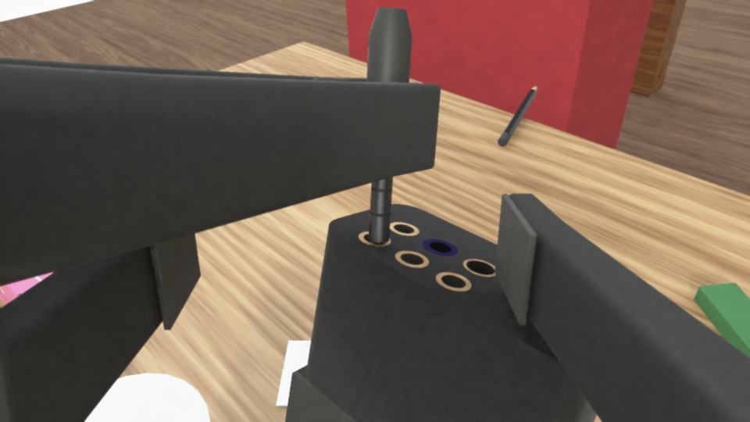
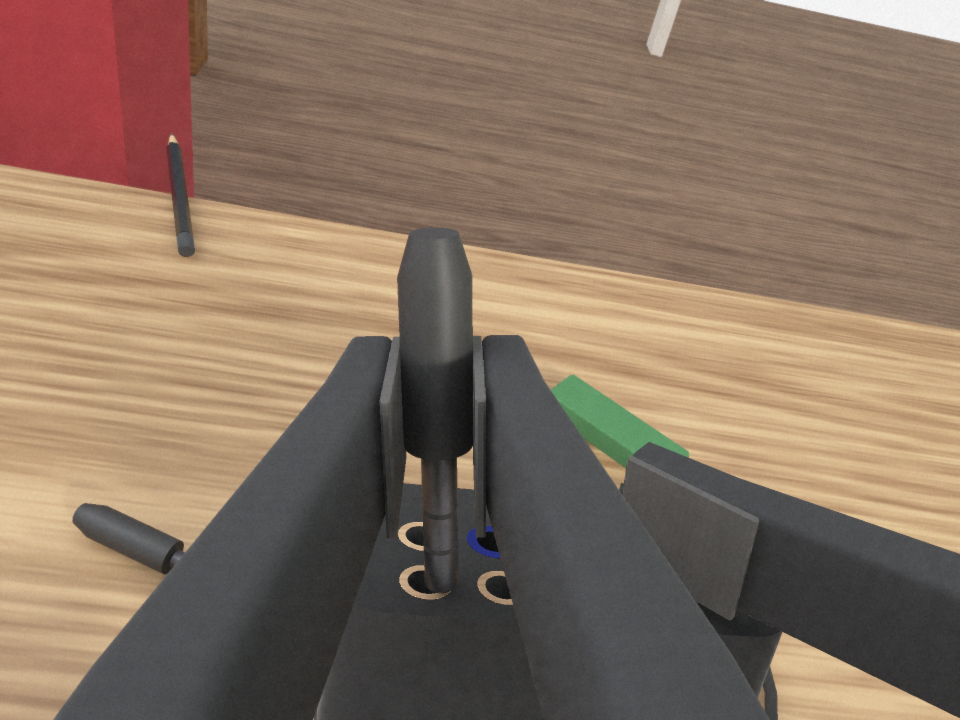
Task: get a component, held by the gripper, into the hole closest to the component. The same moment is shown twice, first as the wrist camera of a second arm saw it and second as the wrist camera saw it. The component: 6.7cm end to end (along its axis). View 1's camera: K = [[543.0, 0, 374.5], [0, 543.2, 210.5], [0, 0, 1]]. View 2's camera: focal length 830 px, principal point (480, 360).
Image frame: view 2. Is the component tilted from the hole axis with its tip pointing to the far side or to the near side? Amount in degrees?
Far side, 1°
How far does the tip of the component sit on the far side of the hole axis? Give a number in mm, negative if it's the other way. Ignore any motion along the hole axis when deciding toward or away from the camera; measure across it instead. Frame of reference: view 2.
-1
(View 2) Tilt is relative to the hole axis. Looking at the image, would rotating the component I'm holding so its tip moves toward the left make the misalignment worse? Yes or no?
No
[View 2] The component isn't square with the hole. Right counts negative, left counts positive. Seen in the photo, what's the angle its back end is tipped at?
10°
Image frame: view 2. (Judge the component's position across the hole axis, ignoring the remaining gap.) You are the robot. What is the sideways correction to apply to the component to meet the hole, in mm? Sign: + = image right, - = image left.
-3 mm
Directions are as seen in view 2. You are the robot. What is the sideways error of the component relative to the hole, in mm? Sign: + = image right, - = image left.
+3 mm
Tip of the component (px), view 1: (378, 242)
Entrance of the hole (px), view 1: (374, 238)
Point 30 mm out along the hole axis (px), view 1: (392, 146)
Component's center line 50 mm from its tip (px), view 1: (388, 73)
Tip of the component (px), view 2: (441, 585)
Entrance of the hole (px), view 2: (426, 582)
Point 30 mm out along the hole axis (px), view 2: (450, 442)
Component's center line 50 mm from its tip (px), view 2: (436, 335)
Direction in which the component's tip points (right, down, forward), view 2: [0.00, 0.93, 0.38]
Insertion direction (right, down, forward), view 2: [-0.17, 0.92, 0.37]
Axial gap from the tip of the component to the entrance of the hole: 1 mm
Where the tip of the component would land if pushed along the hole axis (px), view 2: (441, 588)
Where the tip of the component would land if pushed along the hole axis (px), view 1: (378, 243)
